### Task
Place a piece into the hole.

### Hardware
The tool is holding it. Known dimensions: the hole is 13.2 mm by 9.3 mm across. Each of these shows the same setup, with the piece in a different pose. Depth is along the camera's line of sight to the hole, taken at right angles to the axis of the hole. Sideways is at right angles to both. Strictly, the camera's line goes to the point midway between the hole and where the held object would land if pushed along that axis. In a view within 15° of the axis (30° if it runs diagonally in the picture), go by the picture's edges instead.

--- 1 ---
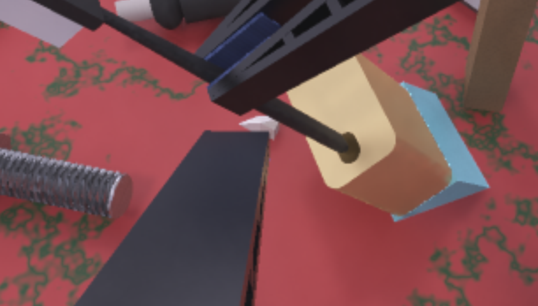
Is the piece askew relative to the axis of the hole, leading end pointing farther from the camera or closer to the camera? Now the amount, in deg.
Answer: 0°
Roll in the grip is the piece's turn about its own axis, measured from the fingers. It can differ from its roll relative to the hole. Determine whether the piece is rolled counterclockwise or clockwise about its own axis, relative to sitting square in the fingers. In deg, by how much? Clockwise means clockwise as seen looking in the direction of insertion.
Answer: 0°
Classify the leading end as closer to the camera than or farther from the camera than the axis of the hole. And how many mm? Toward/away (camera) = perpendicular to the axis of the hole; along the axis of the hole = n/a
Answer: 0 mm
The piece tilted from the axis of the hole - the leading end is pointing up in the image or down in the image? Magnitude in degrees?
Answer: 0°
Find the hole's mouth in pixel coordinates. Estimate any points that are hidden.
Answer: x=347, y=147

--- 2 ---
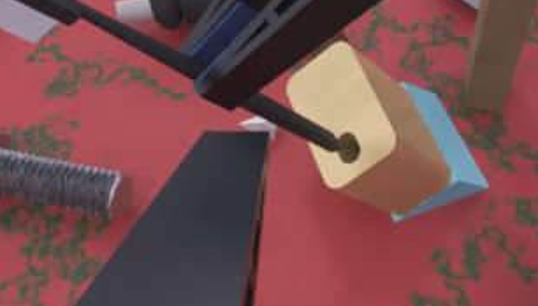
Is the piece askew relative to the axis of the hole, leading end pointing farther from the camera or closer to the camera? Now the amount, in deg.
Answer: 0°
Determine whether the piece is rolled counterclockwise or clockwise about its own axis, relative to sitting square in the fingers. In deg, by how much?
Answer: clockwise, 10°
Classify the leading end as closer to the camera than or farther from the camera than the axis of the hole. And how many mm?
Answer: closer, 1 mm
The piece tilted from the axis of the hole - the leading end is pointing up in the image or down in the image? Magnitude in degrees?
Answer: 0°
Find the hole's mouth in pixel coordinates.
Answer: x=347, y=147
